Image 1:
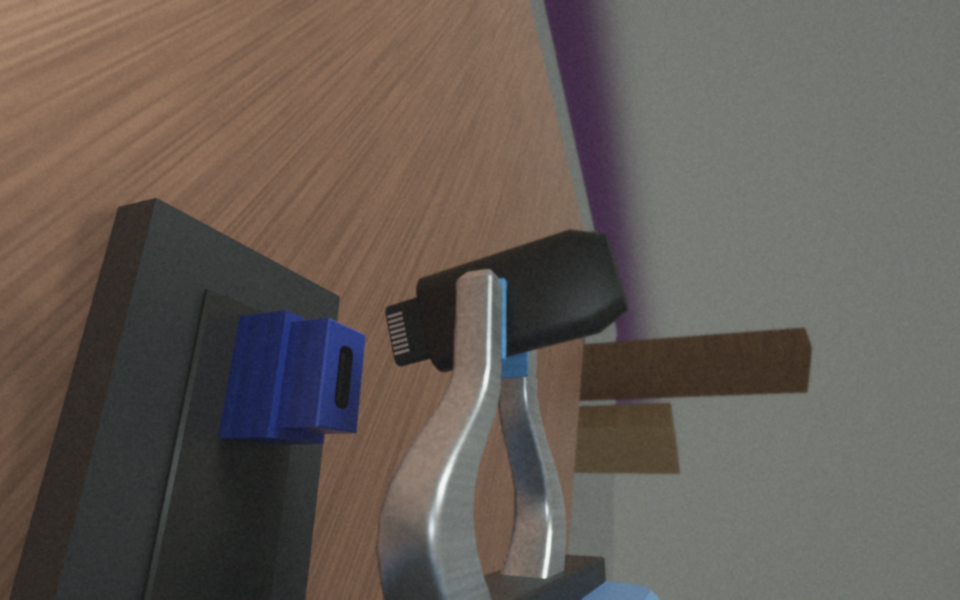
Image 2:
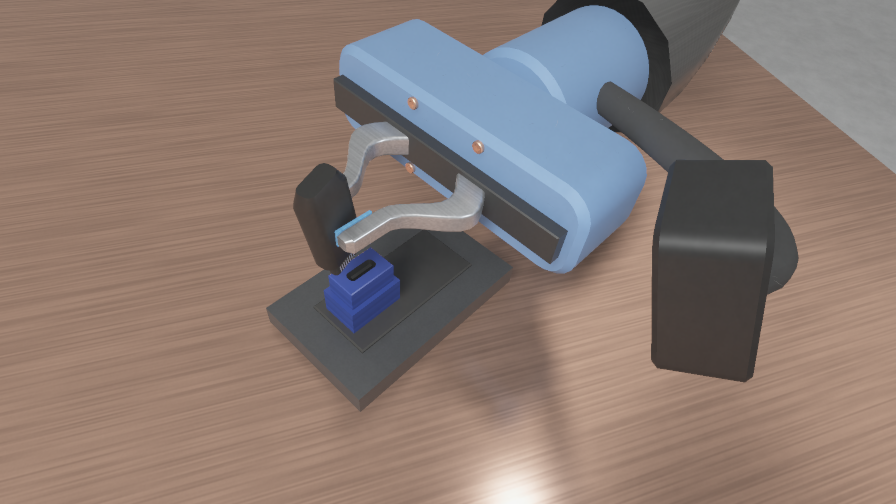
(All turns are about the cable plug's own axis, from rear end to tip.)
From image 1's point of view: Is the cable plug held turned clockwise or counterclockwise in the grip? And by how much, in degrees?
14.0° counterclockwise
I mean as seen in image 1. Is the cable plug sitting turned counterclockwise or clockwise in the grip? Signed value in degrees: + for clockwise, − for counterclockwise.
-14.0
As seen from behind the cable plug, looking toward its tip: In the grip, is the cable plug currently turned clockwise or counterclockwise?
Counterclockwise
